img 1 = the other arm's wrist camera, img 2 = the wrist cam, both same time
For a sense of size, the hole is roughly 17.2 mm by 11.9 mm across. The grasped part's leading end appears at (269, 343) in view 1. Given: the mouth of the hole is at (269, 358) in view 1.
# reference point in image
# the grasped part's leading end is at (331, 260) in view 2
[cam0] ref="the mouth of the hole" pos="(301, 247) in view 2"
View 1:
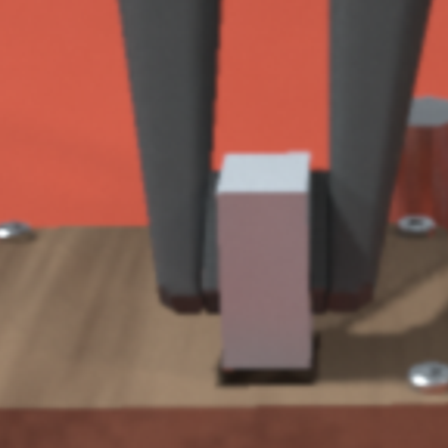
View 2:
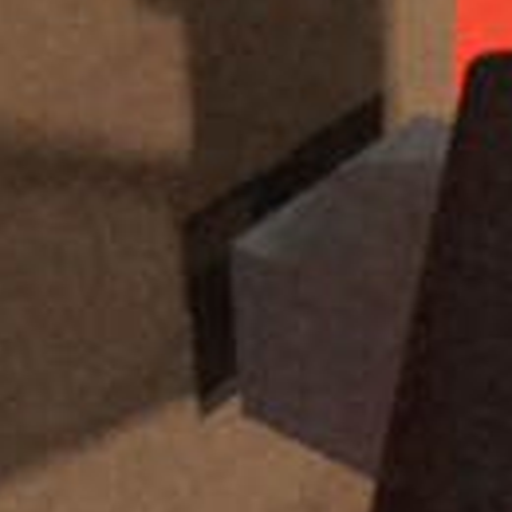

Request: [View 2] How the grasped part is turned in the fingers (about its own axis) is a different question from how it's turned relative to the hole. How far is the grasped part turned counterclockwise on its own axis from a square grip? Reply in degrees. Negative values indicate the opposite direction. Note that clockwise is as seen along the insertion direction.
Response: 0

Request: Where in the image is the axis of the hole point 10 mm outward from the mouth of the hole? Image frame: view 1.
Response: (267, 287)

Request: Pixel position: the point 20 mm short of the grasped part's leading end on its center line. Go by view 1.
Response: (265, 200)

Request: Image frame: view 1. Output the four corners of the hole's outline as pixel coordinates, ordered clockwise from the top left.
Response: (229, 333), (315, 332), (312, 384), (220, 385)

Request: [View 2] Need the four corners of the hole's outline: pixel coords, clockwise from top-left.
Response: (192, 227), (392, 93), (392, 264), (206, 408)

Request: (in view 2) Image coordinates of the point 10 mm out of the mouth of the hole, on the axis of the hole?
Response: (448, 310)

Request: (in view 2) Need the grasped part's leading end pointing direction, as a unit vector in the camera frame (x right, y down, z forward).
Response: [-0.81, -0.32, 0.50]

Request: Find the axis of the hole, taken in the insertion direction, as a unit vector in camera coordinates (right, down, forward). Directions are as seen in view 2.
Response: [-0.81, -0.32, 0.50]

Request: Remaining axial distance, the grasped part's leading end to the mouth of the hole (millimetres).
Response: 2 mm

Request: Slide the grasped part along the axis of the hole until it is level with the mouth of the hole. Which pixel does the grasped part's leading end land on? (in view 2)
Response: (301, 247)

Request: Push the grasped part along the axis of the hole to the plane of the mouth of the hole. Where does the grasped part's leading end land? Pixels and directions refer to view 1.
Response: (269, 358)

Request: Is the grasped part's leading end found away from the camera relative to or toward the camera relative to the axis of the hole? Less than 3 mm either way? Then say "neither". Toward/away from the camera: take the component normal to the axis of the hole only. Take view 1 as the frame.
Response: neither
